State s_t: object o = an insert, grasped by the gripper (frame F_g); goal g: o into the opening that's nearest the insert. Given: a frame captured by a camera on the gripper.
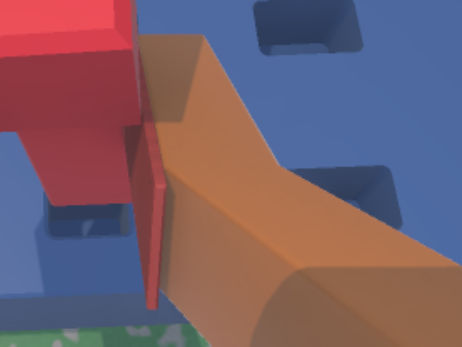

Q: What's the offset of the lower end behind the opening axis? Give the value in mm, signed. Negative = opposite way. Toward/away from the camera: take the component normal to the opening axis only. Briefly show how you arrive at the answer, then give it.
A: Lower end at (92, 179), opening at (88, 210)
Gap along the axis ≈ 10.5 mm
Pushed straight in, it lands at (88, 209)
Its miss has a component of 0.8 px away from the viewer
Scale that way ≈ 7.8 px/mm
Offset = 0.8 / 7.8 = 0.1 mm
So: 0.1
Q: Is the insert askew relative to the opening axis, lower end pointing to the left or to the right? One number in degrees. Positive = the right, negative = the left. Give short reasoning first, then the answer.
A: Lower end at (92, 179)
30 mm back along its center line: (57, 68)
If it were straight, that would be at (107, 51)
The difference has a component of 46.7 px to the left
At about 12.24 px/mm, that's 46.7 / 12.24 = 3.8 mm
Its upper end leans asin(3.8 / 30) = 7° that way, so its lower end points to the right
So: 7
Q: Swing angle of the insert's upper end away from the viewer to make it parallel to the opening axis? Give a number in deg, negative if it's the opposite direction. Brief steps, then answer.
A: If it were straight, the insert would be seen about 21° from end-on
It's seen about 18° from end-on
Its upper end leans 21 - 18 = 3° toward the viewer, so its lower end points away from the viewer
So: 3
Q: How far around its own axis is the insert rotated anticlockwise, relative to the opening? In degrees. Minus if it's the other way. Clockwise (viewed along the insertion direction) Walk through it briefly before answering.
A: Across its lower end, its midline runs from (49, 181) to (134, 177)
Matched to the opening, that would run from (49, 183) to (134, 175)
So it's rolled about 3° clockwise
So: -3
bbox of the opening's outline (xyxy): [46, 185, 130, 236]
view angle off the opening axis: 19 deg
